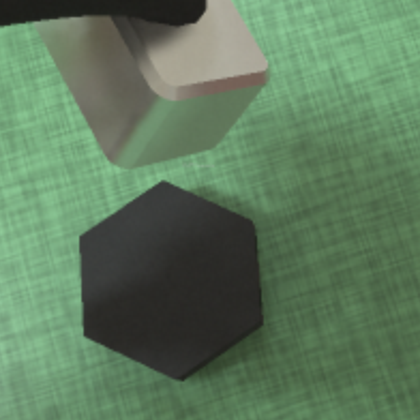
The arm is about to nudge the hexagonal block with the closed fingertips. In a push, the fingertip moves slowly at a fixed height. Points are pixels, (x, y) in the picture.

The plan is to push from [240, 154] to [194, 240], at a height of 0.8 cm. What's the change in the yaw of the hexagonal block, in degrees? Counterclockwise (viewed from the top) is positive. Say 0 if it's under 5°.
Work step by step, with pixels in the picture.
In the picture, it goes mostly down.
The center of mass is at [173, 281].
The push's line passes through the center of mass.
Pushing down, through the center of mass, slides it with almost no turn.
Answer: 0
